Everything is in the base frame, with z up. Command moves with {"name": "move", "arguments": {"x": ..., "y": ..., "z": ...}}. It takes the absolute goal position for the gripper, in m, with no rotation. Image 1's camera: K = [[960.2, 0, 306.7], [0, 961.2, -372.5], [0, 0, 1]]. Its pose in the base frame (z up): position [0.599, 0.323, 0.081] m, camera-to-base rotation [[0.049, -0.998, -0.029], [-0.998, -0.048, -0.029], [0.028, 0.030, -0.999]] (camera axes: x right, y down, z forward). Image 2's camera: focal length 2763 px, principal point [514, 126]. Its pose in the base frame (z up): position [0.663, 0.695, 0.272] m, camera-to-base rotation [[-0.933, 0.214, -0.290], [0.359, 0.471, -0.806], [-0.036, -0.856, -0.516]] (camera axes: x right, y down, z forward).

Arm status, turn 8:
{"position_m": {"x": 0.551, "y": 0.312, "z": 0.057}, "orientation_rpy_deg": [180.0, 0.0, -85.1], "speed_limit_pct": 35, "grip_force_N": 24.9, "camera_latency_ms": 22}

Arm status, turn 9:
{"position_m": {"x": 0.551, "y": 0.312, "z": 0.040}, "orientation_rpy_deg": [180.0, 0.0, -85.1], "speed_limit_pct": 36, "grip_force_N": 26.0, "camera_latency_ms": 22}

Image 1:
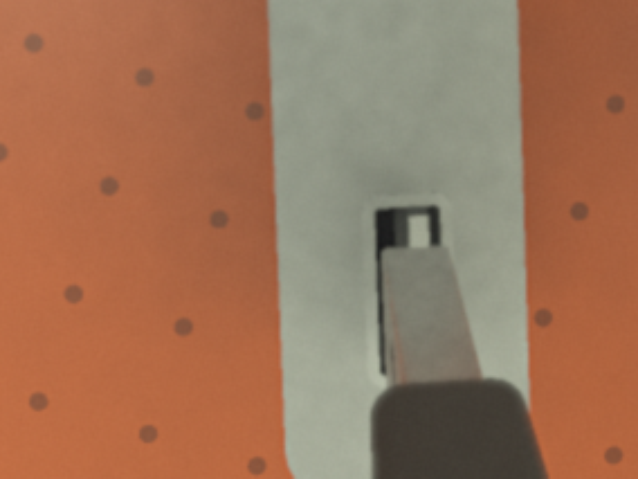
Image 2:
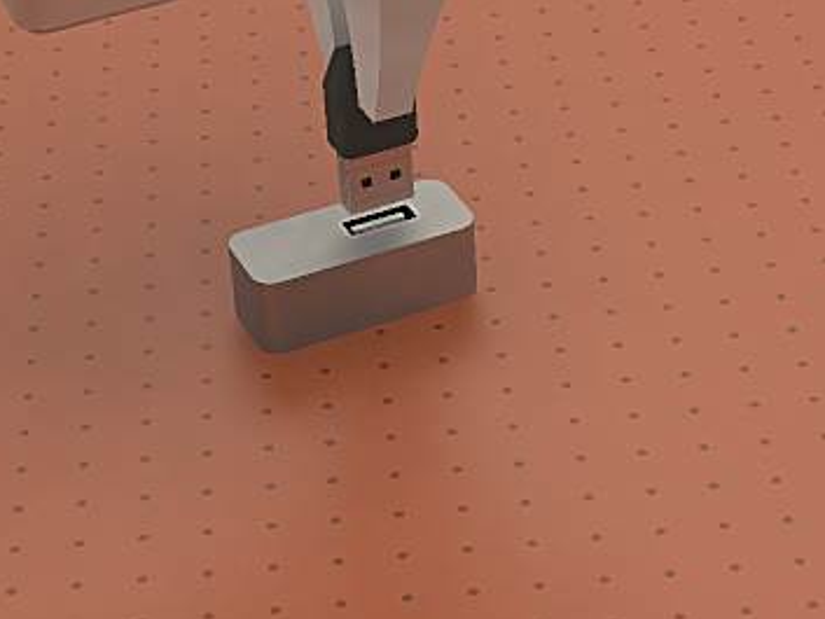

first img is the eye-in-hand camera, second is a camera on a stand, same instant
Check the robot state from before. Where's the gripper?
{"x": 0.551, "y": 0.312, "z": 0.040}

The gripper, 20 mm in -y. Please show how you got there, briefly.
Now at {"x": 0.551, "y": 0.312, "z": 0.040}
Move by {"x": 0.000, "y": -0.020, "z": 0.000}
x: 0.551 + 0.000 = 0.551
y: 0.312 - 0.020 = 0.292
z: 0.040 + 0.000 = 0.040
=> {"name": "move", "arguments": {"x": 0.551, "y": 0.292, "z": 0.040}}

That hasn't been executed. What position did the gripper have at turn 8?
{"x": 0.551, "y": 0.312, "z": 0.057}

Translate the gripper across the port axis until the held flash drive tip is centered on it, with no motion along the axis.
{"name": "move", "arguments": {"x": 0.551, "y": 0.312, "z": 0.040}}
